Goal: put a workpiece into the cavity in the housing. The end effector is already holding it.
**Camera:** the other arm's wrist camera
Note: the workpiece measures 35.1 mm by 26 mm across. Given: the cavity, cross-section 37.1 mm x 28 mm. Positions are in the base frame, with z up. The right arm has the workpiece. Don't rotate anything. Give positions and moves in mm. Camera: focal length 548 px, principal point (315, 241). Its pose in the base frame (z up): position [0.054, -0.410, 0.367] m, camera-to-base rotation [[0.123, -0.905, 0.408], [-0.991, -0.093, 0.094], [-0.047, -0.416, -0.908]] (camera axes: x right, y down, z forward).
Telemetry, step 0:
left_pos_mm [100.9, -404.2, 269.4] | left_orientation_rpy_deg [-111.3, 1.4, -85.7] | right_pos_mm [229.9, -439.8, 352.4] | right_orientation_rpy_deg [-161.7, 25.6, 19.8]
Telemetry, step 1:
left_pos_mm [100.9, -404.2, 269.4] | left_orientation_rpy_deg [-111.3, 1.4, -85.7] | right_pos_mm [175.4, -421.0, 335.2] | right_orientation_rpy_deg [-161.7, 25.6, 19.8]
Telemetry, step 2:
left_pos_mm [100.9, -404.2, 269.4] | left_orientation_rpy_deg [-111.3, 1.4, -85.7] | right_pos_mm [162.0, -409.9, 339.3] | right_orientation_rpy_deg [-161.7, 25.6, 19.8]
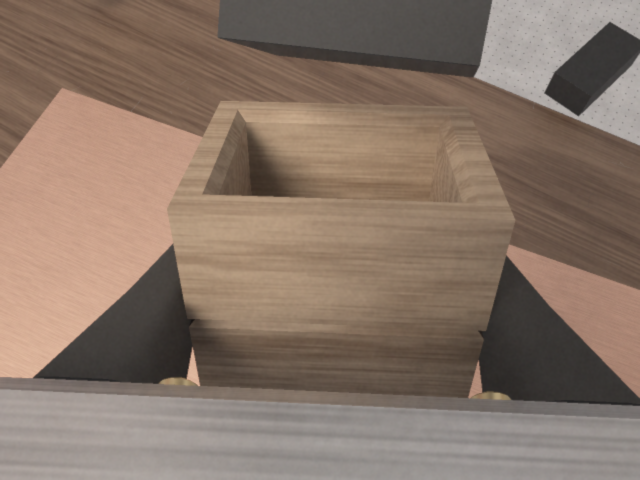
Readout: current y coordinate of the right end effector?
-409.9
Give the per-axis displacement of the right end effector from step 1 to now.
[-13.4, 11.1, 4.1]
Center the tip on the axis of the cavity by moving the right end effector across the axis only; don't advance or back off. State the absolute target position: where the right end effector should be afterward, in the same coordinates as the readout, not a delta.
[161.9, -407.7, 339.3]
